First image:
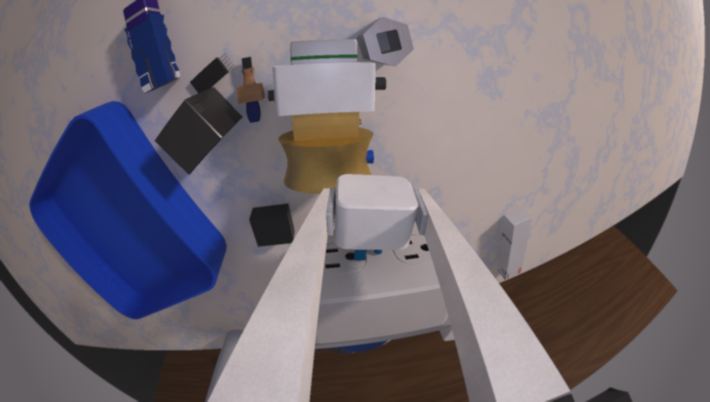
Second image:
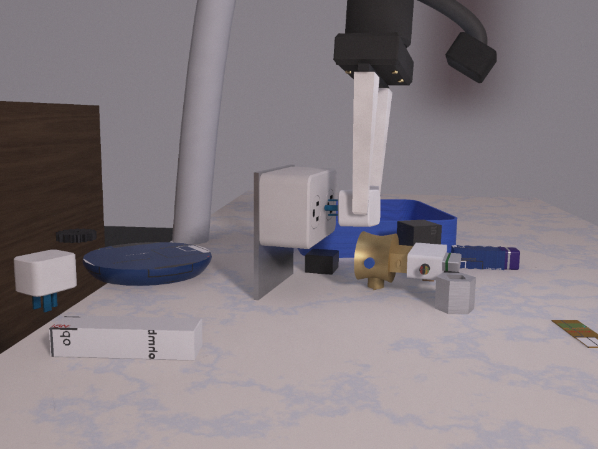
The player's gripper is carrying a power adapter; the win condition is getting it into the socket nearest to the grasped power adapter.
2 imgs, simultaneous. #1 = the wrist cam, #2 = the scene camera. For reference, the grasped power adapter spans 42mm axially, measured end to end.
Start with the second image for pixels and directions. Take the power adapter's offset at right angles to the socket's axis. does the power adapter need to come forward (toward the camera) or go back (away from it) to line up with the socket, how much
back, 15.6 mm

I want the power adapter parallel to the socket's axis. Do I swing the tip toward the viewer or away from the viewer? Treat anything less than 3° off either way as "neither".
Toward

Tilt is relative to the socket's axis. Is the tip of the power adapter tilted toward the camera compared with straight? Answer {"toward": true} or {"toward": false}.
{"toward": false}

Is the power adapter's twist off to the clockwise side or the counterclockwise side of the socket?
clockwise

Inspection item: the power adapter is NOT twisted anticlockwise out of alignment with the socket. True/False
True

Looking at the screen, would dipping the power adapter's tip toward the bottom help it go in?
No

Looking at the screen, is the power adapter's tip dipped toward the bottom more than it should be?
Yes
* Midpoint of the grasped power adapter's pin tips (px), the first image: [367, 252]
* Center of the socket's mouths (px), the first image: [340, 257]
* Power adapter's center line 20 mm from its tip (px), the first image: [371, 225]
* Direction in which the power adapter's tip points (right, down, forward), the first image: [-0.07, 0.83, 0.56]
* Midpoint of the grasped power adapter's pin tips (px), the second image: [327, 207]
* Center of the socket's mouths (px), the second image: [329, 204]
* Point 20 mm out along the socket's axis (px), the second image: [351, 206]
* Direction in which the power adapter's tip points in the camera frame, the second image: [-0.93, -0.02, 0.36]
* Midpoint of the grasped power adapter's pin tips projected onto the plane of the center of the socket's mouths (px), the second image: [325, 207]
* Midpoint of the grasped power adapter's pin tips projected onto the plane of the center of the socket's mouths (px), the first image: [367, 254]

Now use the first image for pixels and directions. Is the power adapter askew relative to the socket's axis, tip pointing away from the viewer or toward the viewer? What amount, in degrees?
2.9° away
